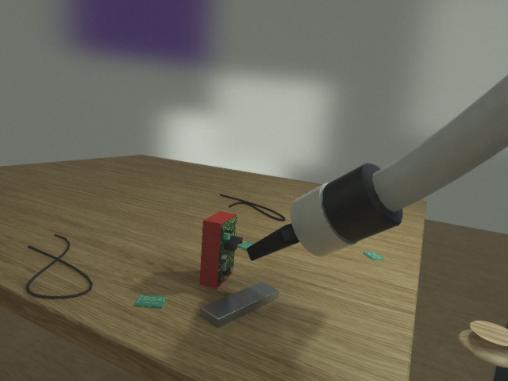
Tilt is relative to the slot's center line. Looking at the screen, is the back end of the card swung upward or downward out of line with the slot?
downward

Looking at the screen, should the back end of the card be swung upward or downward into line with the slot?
upward

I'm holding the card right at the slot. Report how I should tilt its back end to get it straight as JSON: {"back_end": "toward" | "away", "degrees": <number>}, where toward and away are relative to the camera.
{"back_end": "away", "degrees": 18}
